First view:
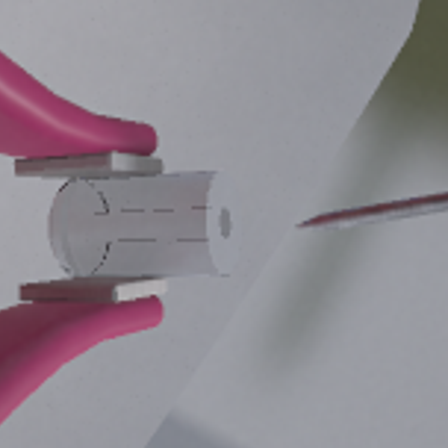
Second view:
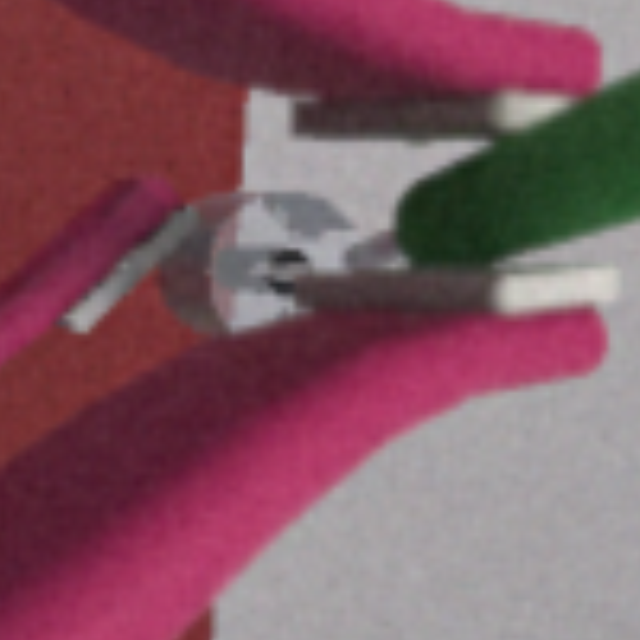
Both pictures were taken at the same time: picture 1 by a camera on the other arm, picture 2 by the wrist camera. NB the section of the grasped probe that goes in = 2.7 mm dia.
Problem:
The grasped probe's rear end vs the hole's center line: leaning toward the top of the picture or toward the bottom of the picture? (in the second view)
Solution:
up
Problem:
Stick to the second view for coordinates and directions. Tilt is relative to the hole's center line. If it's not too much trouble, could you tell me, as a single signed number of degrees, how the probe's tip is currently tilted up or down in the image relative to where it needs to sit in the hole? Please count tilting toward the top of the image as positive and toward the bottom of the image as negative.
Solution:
-6°
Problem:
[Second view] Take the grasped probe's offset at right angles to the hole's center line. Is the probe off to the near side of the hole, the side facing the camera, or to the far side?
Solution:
far
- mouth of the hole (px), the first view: (225, 223)
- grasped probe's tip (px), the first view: (295, 227)
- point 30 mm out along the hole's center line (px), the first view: (432, 216)
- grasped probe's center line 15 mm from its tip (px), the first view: (397, 210)
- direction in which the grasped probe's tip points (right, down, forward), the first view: [-0.89, 0.15, 0.44]
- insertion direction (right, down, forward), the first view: [-0.89, 0.02, 0.45]
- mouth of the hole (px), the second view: (289, 272)
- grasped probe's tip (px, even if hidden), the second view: (347, 263)
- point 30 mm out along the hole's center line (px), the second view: (391, 283)
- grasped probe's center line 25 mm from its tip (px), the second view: (419, 234)
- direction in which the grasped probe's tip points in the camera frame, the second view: [-0.30, 0.07, 0.95]
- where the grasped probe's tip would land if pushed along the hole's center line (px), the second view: (316, 260)
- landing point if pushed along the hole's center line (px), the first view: (231, 229)
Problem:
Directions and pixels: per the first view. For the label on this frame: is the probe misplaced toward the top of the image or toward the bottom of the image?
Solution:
Bottom
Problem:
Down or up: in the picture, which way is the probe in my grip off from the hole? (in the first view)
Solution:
down
